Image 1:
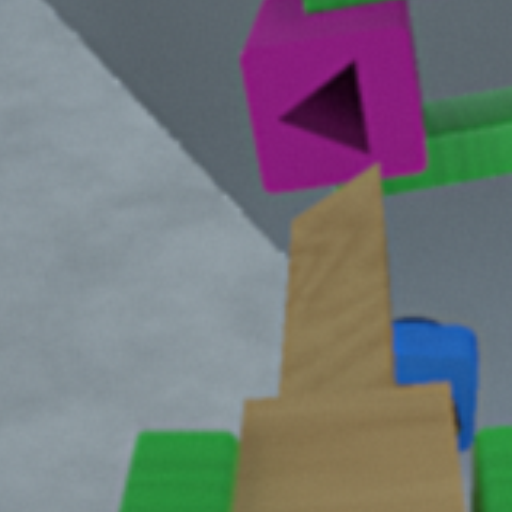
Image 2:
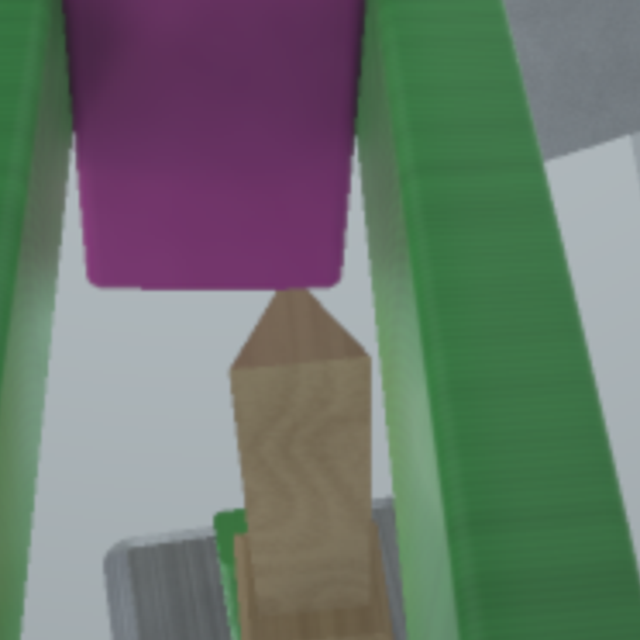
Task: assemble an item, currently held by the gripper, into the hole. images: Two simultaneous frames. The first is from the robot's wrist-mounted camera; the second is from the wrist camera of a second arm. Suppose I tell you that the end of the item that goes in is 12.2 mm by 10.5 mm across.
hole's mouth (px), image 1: (334, 111)
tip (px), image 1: (353, 214)
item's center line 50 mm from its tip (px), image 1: (356, 452)
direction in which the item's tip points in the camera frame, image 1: [0.03, -0.31, 0.95]
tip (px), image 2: (296, 331)
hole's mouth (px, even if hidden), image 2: (214, 183)
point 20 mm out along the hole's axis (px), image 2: (214, 322)
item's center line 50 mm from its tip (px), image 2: (311, 575)
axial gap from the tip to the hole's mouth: 19.0 mm
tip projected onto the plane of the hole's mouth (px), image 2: (304, 199)
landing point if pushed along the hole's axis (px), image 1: (356, 163)
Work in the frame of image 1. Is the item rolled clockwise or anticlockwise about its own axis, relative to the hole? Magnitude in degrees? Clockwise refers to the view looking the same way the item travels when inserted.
clockwise, 3 degrees
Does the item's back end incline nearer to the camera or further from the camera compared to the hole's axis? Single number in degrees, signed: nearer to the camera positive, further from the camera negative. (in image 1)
-4
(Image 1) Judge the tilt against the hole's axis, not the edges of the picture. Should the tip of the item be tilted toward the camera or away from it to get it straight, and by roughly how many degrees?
Away from the camera, 4°
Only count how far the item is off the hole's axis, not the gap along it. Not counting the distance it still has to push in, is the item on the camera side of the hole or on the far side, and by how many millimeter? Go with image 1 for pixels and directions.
On the far side, 6.4 mm.
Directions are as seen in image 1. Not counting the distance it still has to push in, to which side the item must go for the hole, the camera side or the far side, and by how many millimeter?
To the camera side, 6.4 mm.
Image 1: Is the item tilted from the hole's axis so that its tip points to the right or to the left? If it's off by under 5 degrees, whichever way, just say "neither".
neither
